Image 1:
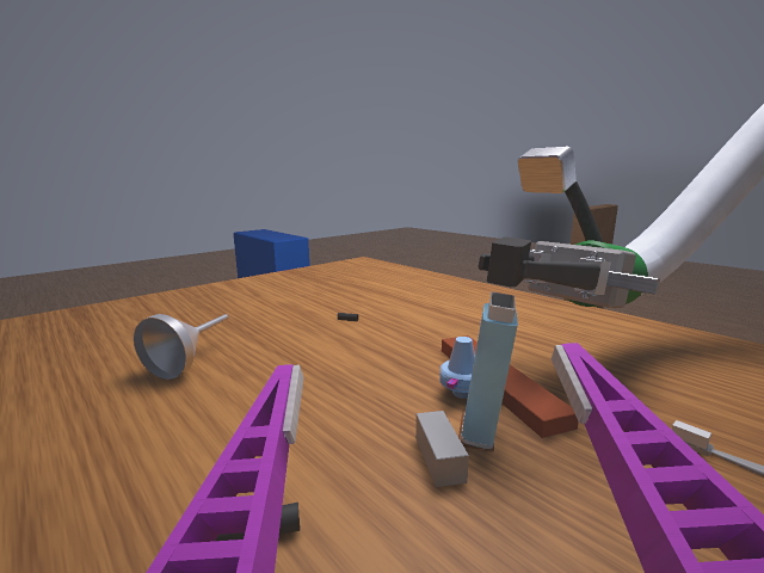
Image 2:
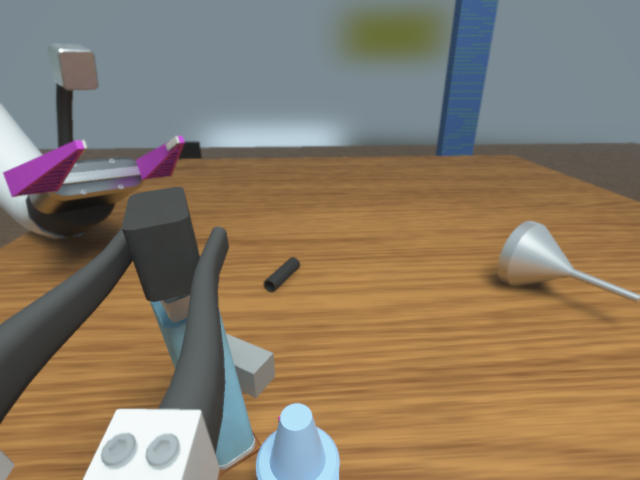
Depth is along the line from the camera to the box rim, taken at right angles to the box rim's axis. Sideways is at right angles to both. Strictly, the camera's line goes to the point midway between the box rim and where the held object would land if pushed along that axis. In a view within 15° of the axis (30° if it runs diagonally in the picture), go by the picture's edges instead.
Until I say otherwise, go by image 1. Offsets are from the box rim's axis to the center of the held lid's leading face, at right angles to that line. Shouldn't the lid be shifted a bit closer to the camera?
Yes
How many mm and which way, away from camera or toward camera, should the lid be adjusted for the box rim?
14.4 mm toward the camera.
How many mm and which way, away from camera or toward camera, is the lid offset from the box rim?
14.4 mm away from the camera.
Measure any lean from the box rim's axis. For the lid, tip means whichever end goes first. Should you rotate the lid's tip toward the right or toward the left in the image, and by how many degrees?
Toward the left, 2°
